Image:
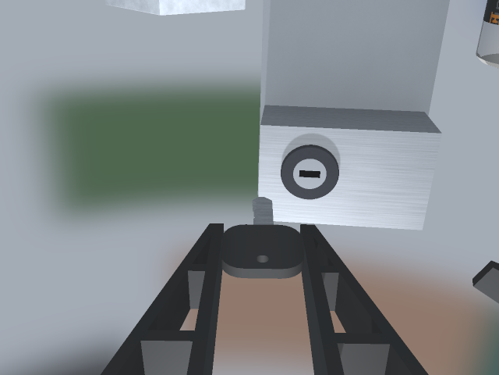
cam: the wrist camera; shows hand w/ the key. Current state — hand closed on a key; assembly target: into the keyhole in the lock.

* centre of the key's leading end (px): (261, 199)
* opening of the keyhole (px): (309, 174)
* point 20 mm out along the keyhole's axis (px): (310, 194)
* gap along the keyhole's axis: 23 mm
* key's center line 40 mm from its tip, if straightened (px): (252, 256)
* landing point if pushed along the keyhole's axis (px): (264, 176)
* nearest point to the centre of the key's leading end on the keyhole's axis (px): (311, 197)
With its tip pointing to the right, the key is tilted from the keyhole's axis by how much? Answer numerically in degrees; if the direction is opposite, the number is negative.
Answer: -4
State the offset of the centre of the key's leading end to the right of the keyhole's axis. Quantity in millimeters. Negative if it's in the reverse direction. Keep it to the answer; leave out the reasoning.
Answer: -20
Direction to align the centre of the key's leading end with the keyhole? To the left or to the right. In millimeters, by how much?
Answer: right, 20 mm
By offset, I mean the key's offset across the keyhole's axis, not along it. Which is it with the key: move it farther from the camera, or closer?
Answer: Move it closer to the camera, 2 mm.
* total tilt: 4°
